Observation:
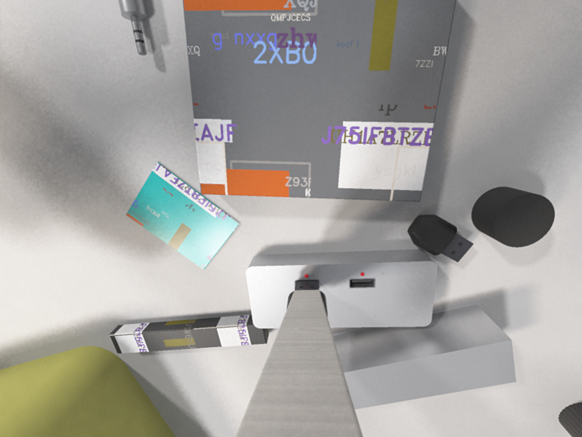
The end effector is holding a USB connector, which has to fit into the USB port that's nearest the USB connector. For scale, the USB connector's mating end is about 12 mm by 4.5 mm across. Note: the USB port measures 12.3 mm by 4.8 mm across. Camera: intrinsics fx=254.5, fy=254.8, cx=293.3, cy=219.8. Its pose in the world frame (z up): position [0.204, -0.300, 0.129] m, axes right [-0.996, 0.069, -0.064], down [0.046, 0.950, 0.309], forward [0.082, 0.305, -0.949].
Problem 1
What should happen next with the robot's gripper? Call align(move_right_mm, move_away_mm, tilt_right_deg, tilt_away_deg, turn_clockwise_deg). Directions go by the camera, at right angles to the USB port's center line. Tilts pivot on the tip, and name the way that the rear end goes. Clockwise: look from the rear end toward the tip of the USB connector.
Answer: align(0.0, 0.0, 0, 0, 0)
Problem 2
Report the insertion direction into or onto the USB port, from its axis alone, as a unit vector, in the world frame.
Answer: [0.00, 0.00, -1.00]
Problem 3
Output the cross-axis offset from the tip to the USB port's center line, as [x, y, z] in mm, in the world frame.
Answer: [0.0, 0.0, 0.0]
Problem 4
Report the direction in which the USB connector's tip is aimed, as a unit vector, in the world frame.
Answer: [0.01, 0.00, -1.00]
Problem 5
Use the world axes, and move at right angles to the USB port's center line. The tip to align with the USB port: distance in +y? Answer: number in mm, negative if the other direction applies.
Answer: 0
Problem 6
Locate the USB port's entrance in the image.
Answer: [307, 284]
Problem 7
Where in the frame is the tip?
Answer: [307, 284]
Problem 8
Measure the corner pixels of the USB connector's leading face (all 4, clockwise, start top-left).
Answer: [295, 281], [318, 280], [318, 288], [295, 288]
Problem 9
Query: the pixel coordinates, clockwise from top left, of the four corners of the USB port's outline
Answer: [294, 280], [318, 280], [319, 288], [295, 288]
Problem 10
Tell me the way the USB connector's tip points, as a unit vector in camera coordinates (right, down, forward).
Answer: [0.06, -0.31, 0.95]
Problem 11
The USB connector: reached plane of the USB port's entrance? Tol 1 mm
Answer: Yes
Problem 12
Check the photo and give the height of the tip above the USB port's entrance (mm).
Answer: 0 mm
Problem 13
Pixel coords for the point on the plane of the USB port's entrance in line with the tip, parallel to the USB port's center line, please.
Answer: [307, 284]
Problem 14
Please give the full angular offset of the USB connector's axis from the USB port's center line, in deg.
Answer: 0.4°
